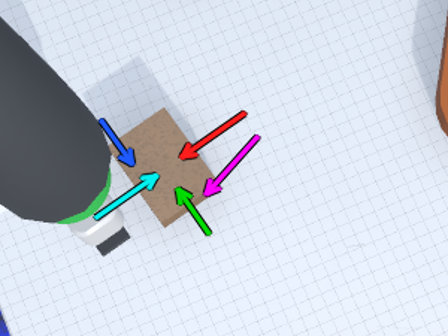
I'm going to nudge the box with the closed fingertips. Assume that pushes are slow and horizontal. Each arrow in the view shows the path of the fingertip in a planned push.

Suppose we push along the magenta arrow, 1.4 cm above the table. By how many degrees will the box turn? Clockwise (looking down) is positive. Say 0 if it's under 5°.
20
